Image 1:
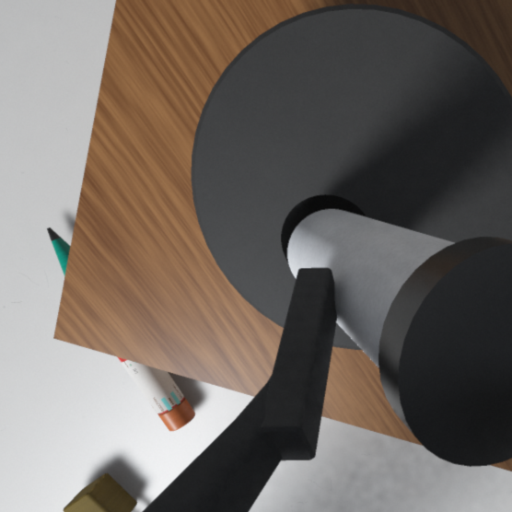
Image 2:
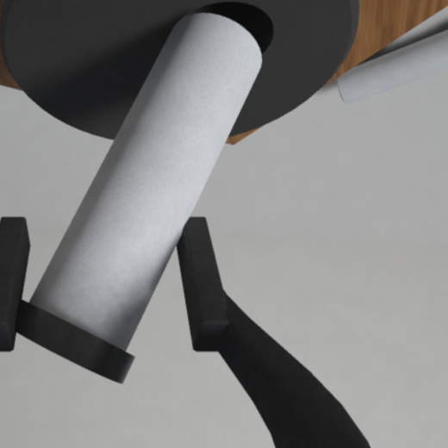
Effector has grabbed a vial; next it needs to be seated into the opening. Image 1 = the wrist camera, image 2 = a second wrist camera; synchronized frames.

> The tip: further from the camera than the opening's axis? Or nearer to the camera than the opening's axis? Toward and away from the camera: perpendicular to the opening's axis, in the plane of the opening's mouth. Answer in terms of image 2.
Nearer
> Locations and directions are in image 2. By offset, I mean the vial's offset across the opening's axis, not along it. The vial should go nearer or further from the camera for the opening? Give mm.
Further, 2.9 mm.
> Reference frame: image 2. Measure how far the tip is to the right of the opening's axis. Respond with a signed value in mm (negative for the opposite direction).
-0.9
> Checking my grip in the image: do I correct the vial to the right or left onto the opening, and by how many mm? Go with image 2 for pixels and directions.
Right, 0.9 mm
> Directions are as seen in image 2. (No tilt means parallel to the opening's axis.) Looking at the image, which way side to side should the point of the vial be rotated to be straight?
Left
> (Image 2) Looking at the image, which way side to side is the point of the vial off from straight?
Right
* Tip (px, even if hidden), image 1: (331, 252)
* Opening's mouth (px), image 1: (327, 241)
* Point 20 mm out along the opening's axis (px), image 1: (316, 254)
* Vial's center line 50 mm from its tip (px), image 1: (390, 288)
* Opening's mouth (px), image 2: (219, 41)
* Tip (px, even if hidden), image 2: (215, 49)
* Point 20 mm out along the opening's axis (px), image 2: (219, 103)
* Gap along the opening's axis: 4.9 mm
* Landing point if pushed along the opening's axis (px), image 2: (215, 34)
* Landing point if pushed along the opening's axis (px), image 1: (333, 249)
